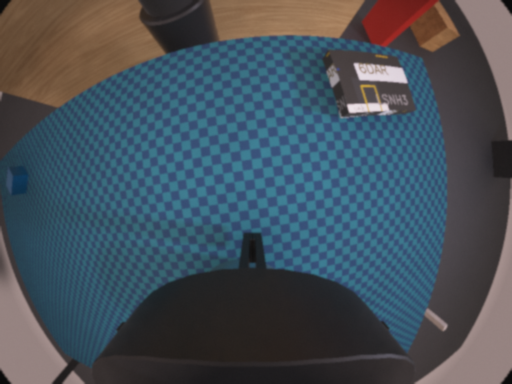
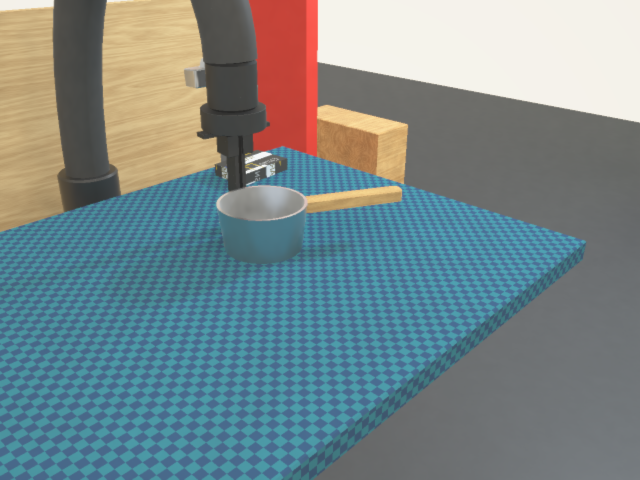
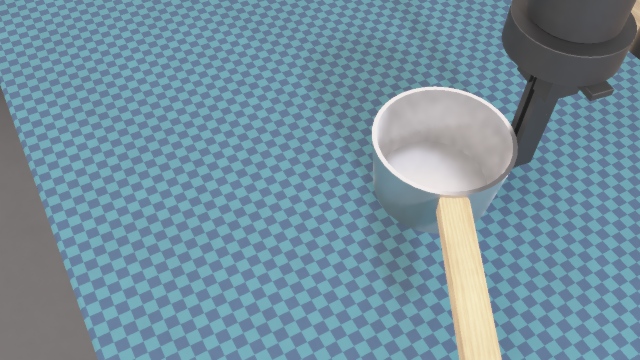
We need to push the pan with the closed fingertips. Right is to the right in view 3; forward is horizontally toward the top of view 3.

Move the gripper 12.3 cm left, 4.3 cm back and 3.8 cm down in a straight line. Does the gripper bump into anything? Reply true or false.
true
